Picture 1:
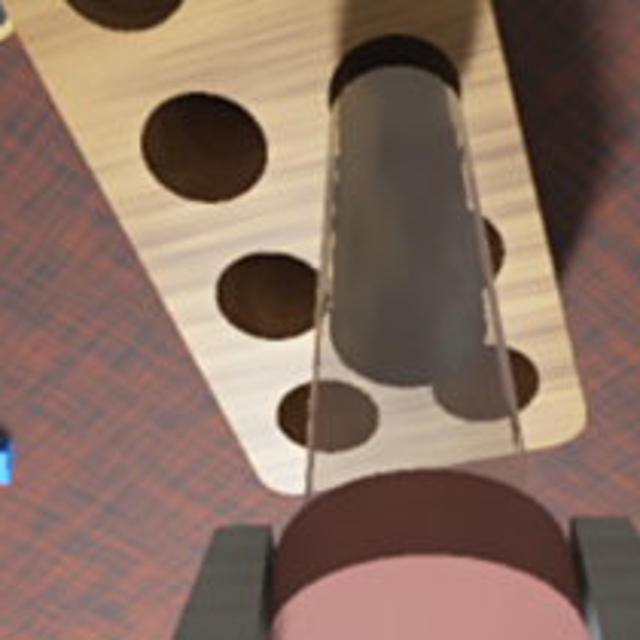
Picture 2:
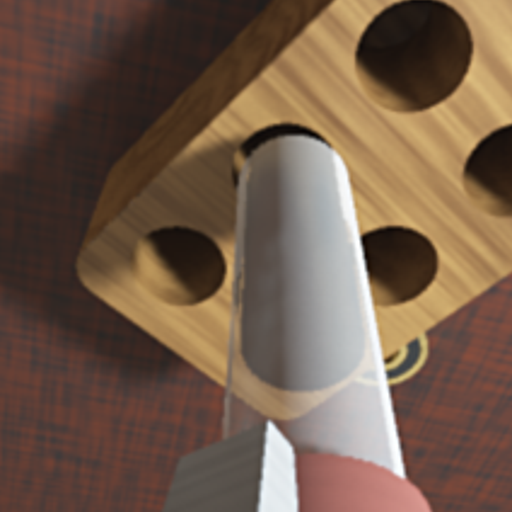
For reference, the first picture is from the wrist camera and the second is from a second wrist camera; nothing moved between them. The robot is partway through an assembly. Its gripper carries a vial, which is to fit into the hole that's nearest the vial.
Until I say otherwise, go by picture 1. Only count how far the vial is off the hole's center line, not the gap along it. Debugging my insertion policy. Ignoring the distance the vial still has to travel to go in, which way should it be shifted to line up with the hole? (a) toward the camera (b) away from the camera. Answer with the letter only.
a
